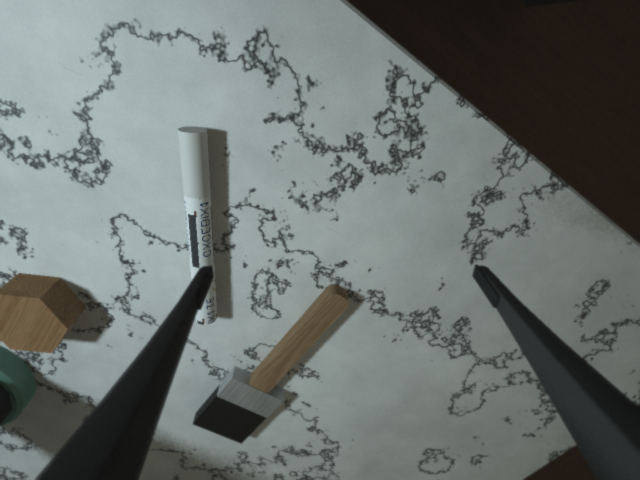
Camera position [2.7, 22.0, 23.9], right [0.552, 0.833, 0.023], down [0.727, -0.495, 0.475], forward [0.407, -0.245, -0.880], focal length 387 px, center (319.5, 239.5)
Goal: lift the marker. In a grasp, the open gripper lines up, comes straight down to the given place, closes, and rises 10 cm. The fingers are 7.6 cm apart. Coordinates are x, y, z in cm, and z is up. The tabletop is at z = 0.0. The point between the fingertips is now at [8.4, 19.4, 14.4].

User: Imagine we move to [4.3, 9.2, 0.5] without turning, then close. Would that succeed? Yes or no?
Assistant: Yes

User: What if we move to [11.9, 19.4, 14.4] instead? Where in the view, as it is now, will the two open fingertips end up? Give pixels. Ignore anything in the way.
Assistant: [285, 345] and [514, 344]

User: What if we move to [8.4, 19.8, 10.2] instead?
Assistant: [246, 205] and [444, 205]

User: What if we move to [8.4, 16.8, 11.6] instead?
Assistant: [176, 262] and [382, 262]

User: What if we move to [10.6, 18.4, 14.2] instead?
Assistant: [237, 328] and [470, 326]

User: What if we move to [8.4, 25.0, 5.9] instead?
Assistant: [350, 107] and [518, 109]

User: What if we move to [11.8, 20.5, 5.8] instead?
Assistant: [311, 216] and [458, 216]

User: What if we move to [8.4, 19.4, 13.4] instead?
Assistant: [220, 253] and [461, 252]
